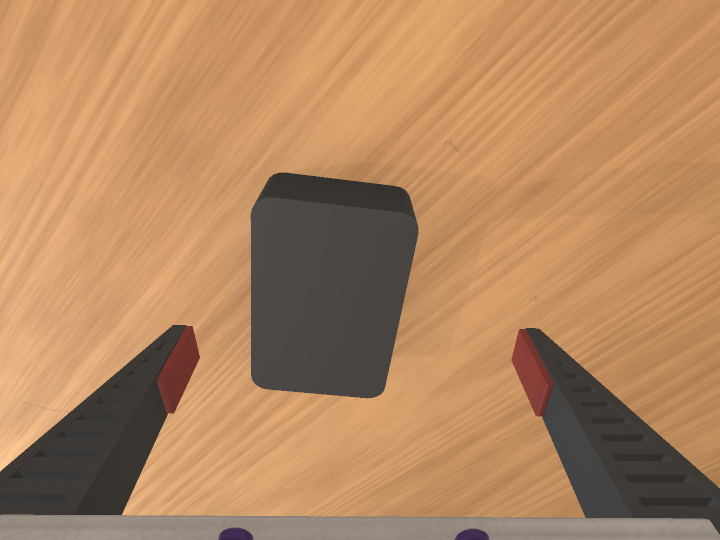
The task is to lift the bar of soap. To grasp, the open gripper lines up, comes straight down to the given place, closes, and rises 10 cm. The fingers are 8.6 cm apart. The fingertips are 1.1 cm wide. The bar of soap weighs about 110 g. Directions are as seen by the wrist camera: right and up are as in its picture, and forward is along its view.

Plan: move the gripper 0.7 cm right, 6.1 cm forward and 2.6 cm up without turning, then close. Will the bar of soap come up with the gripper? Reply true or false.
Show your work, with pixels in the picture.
Open fingertips: (269, 254) and (477, 257)
Their height above the table: 0.5 cm
Way in: a finger hits the bar of soap at (254, 269).
Answer: false

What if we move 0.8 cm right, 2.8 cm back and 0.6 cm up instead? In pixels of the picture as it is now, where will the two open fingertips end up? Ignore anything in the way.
(186, 333) and (602, 336)

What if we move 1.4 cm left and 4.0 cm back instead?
(30, 379) and (516, 383)

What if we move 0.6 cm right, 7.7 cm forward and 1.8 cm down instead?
(276, 352) and (466, 354)
